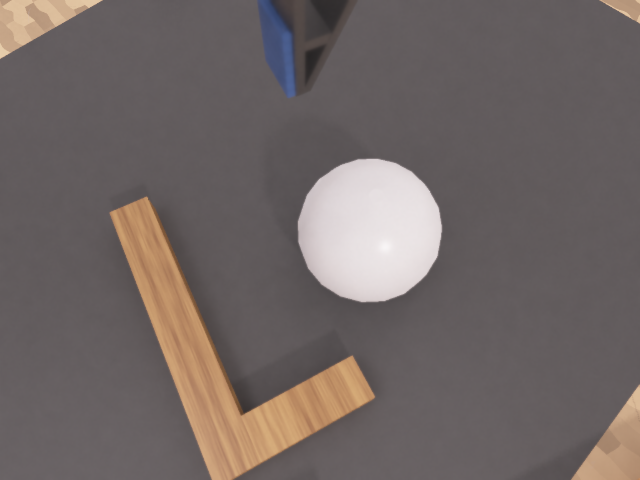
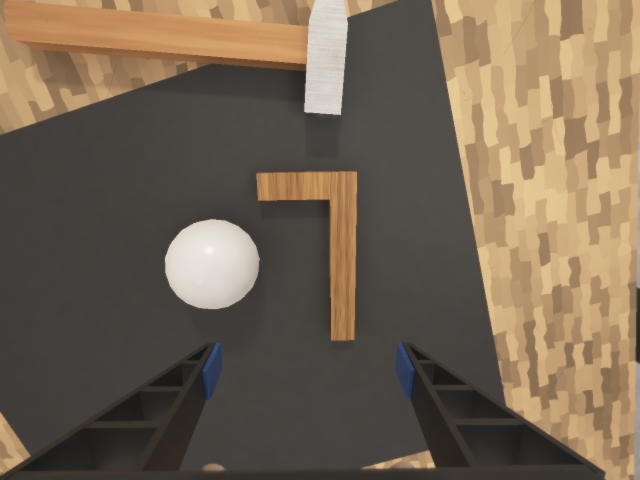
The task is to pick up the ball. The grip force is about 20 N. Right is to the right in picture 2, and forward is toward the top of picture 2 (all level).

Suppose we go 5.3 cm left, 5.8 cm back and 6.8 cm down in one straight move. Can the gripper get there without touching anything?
Yes.
